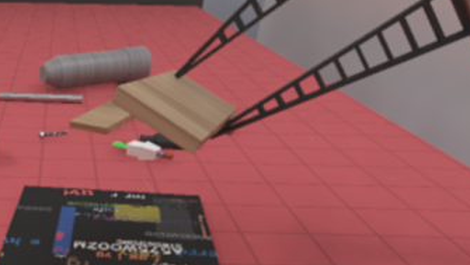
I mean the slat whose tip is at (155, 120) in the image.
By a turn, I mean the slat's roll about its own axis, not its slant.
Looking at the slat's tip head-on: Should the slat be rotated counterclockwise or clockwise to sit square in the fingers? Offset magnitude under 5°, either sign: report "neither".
clockwise

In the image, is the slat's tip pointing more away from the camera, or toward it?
toward

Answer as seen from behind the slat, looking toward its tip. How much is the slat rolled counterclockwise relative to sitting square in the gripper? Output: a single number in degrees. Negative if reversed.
-26.1
